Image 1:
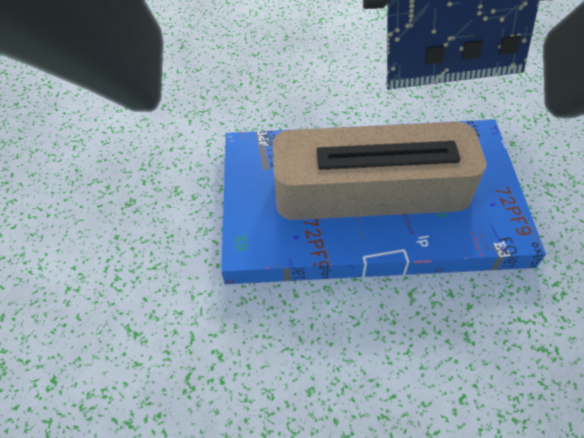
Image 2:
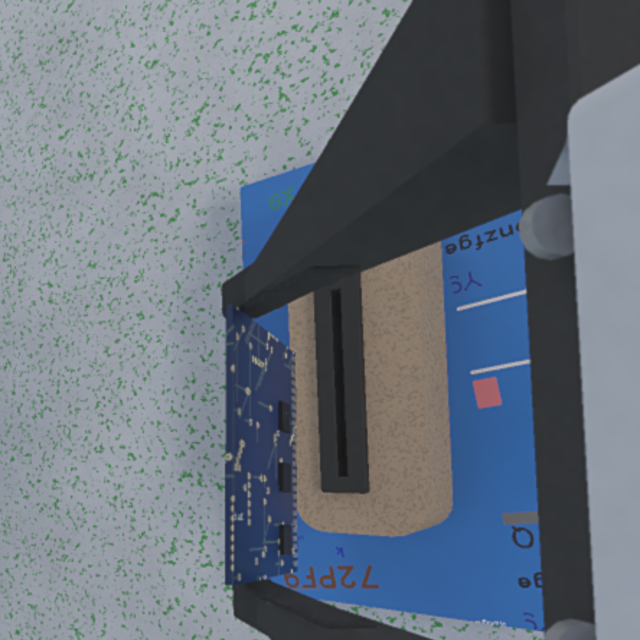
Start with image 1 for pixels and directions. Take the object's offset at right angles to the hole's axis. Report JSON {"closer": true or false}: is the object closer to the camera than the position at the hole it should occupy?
{"closer": false}
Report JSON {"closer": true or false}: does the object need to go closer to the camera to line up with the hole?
{"closer": true}
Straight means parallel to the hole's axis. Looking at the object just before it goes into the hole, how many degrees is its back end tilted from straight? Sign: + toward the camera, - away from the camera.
-6°
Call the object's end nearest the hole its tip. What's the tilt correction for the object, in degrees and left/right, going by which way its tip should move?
8° left
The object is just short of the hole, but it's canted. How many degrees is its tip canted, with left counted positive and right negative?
-8°
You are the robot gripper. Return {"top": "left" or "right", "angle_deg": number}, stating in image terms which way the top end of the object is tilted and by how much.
{"top": "left", "angle_deg": 8}
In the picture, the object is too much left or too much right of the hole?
Too much right
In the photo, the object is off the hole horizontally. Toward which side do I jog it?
The left side
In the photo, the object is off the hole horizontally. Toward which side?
The right side
